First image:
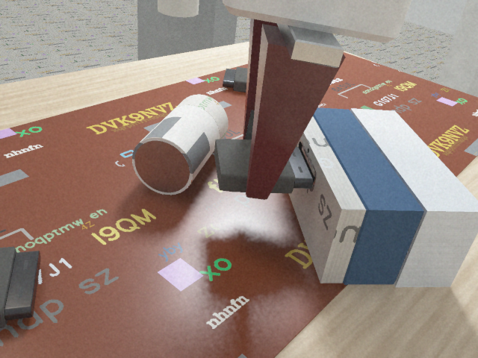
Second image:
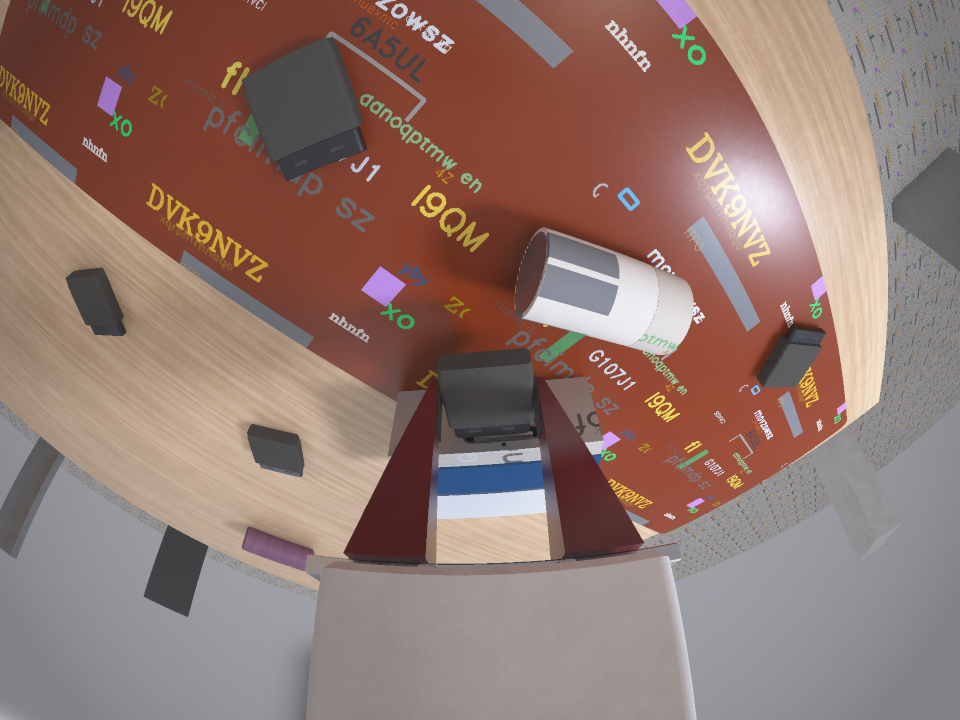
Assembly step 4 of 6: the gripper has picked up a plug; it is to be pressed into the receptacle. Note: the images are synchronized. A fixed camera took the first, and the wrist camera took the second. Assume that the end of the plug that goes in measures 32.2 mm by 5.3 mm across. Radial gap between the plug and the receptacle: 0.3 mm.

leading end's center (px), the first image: (304, 166)
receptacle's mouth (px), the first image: (306, 160)
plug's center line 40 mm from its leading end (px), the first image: (220, 163)
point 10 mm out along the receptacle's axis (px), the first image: (286, 160)
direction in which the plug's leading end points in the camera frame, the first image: [0.99, 0.03, 0.16]
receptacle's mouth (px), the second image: (503, 434)
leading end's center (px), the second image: (492, 431)
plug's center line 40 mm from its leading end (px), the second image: (484, 362)
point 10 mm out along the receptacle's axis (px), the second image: (501, 419)
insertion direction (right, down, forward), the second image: [0.10, 0.76, 0.64]
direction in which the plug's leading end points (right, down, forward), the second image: [0.10, 0.76, 0.64]
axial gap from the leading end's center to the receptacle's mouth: 2 mm
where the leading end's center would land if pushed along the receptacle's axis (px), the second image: (492, 433)
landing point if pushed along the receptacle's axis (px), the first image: (308, 166)
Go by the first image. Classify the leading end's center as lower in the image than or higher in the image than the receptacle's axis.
lower
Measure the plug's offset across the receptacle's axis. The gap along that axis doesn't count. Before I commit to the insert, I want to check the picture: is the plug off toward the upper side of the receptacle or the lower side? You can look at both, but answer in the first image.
It's off toward the lower side in the picture.
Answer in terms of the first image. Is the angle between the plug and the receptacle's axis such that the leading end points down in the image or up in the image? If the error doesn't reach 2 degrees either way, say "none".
none
